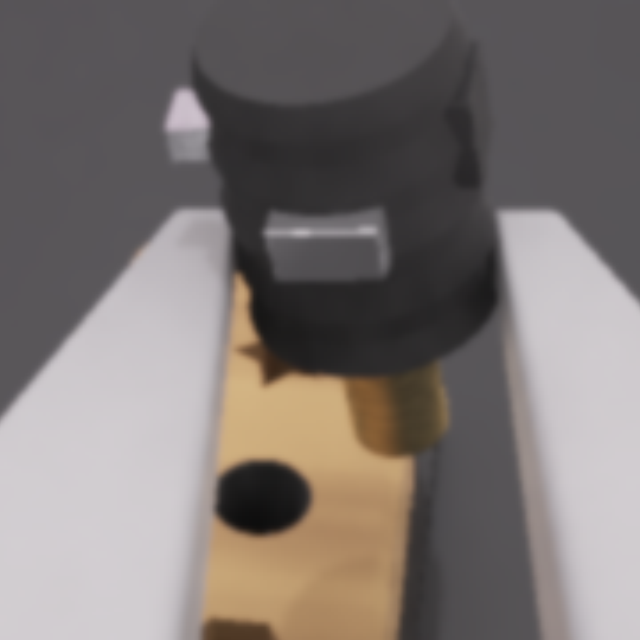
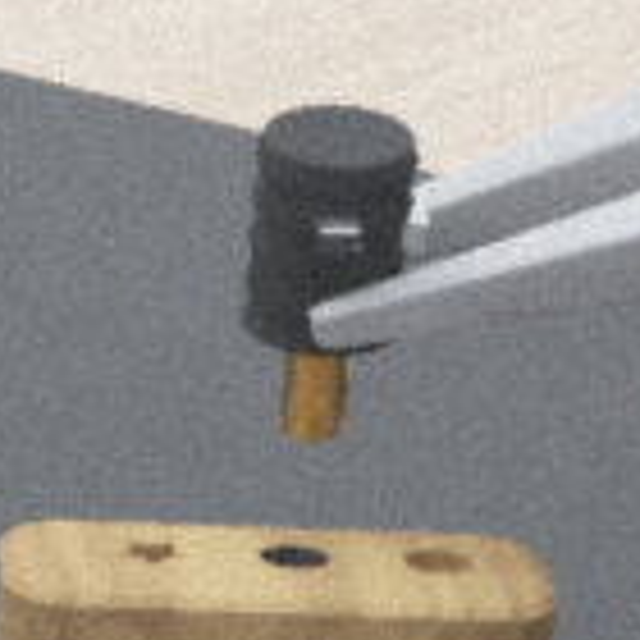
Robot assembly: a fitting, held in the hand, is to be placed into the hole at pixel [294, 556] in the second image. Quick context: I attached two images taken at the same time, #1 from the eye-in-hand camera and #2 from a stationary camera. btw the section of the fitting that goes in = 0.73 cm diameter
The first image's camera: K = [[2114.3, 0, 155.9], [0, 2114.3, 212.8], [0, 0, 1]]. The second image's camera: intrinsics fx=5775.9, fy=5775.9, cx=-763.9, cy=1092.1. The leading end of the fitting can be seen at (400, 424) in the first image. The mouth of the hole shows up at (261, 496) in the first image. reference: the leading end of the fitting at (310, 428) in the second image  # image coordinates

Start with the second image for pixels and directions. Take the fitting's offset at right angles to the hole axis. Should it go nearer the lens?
Yes
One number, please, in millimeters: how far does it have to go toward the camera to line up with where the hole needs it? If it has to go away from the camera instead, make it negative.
+11.3 mm
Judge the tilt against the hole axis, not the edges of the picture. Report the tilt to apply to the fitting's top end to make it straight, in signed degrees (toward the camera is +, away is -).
-9°
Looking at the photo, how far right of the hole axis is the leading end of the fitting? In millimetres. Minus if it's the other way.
0.4
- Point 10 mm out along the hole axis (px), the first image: (258, 411)
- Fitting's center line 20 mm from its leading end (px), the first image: (361, 223)
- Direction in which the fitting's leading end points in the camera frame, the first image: [0.21, 0.76, 0.61]
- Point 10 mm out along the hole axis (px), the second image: (302, 474)
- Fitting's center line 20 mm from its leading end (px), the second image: (325, 271)
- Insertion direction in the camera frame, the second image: [-0.01, 0.91, 0.42]
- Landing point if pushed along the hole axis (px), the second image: (301, 525)
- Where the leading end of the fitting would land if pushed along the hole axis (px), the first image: (397, 527)
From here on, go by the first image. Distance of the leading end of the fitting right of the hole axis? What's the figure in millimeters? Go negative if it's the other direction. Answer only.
10.9
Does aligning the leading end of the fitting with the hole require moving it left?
Yes
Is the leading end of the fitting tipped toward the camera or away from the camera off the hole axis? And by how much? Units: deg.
2° toward
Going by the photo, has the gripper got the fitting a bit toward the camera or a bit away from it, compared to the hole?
A bit toward the camera, 3.0 mm.
